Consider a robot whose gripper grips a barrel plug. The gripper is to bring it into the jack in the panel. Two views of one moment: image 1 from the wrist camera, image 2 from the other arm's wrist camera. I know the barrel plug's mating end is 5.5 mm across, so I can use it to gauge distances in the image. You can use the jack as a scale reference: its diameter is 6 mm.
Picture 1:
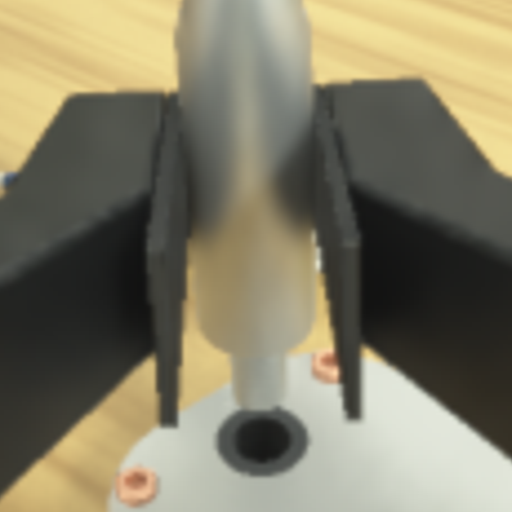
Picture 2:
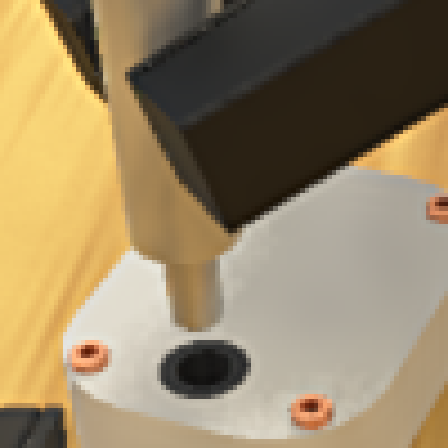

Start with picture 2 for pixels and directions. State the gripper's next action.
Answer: It's lined up and straight, so guide it straight in.
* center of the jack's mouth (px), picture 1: (262, 440)
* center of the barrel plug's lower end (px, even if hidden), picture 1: (260, 396)
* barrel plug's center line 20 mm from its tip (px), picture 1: (252, 243)
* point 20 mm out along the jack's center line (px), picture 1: (255, 295)
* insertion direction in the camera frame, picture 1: [0.05, 0.83, 0.56]
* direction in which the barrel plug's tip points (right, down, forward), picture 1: [0.05, 0.83, 0.56]
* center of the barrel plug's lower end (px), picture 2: (197, 319)
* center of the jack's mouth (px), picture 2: (204, 368)
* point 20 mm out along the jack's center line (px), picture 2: (183, 208)
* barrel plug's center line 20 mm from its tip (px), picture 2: (176, 151)
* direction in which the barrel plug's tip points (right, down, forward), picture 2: [0.05, 0.75, 0.66]
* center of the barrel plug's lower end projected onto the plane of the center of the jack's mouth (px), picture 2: (204, 368)
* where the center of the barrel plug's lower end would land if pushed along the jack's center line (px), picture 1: (262, 440)
